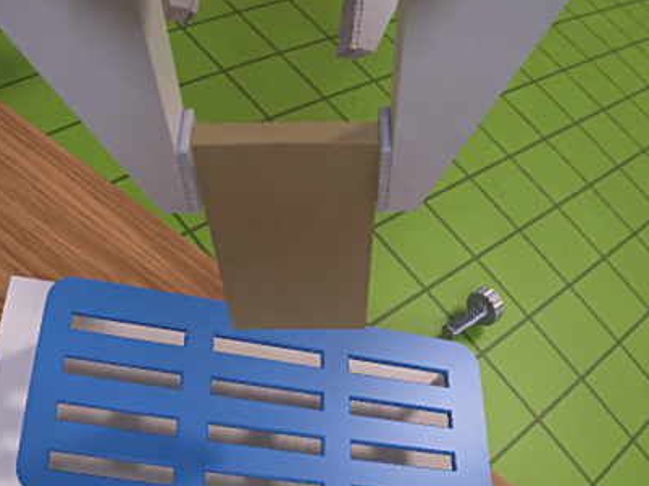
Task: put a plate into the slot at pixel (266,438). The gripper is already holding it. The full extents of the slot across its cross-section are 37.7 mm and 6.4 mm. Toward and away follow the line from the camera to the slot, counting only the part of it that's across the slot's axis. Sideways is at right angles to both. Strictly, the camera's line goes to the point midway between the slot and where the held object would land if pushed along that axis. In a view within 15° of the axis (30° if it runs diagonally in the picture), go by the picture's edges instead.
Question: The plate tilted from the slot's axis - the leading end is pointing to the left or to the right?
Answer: right
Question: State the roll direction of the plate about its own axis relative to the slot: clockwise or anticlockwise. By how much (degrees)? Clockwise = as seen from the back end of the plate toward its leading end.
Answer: 0.0°
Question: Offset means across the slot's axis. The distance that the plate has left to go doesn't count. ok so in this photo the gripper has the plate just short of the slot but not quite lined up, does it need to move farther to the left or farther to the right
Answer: farther to the right
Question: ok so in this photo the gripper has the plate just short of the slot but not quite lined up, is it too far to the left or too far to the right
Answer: too far to the left
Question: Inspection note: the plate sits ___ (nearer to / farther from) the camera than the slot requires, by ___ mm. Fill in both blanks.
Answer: Farther from, 14.9 mm
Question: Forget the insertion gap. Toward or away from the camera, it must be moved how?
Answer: Toward the camera
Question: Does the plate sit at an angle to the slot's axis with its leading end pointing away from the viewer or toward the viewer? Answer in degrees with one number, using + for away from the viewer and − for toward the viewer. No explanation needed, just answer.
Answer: +12.9
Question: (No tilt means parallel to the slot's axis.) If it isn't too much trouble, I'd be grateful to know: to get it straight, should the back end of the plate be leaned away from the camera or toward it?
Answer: Away
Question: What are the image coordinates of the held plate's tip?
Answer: (299, 320)
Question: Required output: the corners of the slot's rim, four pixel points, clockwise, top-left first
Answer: (209, 421), (323, 436), (323, 454), (207, 439)
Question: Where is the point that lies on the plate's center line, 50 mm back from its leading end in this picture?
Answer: (291, 216)
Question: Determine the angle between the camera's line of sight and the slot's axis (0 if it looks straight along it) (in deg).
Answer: 27.9°
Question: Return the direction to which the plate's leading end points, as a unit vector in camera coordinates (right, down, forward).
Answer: [0.01, 0.41, 0.91]
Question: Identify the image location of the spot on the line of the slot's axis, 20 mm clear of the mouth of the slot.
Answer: (284, 411)
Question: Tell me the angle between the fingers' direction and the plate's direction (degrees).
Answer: 0.0°
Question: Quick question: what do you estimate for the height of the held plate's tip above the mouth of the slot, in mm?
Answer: 42.1 mm
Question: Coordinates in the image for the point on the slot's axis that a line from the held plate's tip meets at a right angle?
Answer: (307, 377)
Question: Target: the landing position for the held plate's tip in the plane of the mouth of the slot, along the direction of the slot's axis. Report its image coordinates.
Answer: (261, 387)
